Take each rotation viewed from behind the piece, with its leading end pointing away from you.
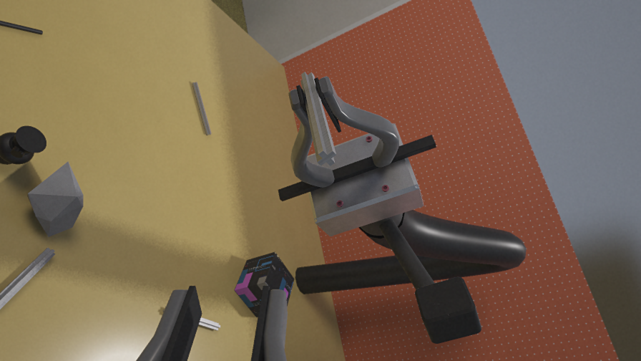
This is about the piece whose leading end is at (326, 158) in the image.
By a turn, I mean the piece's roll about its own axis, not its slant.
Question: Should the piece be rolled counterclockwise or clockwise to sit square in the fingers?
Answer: Counterclockwise
